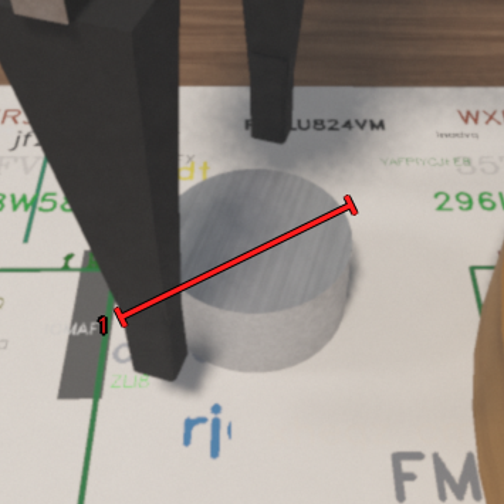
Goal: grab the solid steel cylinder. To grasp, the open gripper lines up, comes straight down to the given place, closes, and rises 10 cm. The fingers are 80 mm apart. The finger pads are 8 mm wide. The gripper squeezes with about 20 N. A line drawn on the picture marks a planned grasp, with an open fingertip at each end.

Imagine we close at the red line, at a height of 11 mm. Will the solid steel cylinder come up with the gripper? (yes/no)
yes
